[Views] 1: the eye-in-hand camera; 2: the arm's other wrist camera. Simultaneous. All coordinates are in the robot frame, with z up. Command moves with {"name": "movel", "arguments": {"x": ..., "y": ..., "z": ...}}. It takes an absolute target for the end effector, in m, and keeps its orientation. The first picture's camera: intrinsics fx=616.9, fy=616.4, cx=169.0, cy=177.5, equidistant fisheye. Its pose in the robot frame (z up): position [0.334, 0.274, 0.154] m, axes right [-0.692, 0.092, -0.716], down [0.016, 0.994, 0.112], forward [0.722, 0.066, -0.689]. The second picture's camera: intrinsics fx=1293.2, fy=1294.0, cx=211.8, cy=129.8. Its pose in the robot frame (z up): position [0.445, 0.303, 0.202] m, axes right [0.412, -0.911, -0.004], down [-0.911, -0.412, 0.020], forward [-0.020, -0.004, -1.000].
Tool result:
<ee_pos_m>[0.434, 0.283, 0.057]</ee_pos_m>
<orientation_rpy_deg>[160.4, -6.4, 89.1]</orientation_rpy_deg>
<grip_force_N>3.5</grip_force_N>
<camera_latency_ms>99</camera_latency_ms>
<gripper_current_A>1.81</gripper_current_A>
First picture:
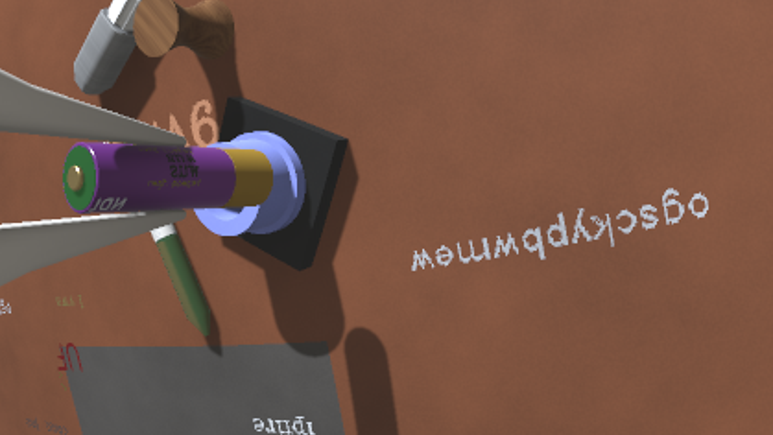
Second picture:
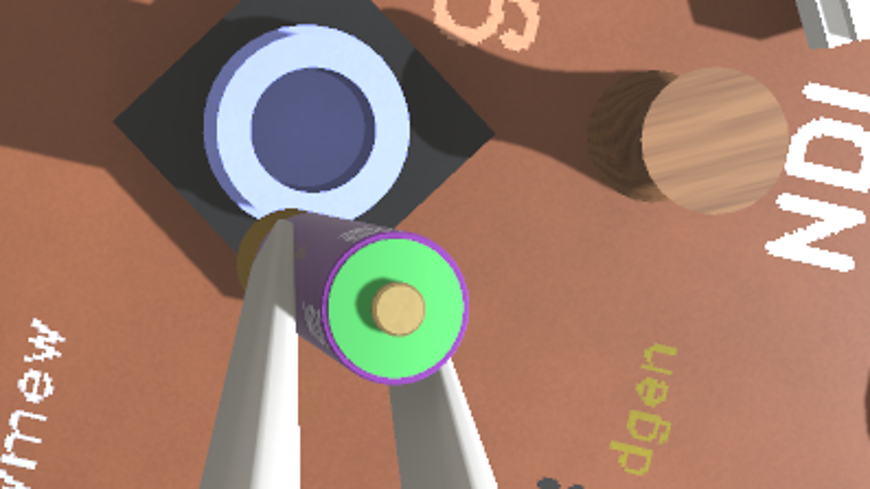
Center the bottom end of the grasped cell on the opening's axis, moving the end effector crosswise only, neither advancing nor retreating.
{"name": "movel", "arguments": {"x": 0.451, "y": 0.287, "z": 0.057}}
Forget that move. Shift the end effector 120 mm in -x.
{"name": "movel", "arguments": {"x": 0.314, "y": 0.283, "z": 0.057}}
